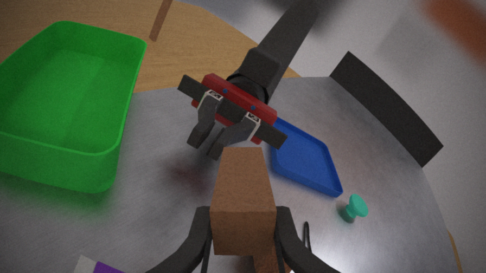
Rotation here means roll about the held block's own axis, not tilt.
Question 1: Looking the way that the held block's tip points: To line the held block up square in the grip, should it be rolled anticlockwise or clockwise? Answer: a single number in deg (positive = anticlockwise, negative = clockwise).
0.0
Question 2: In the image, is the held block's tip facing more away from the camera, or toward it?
away
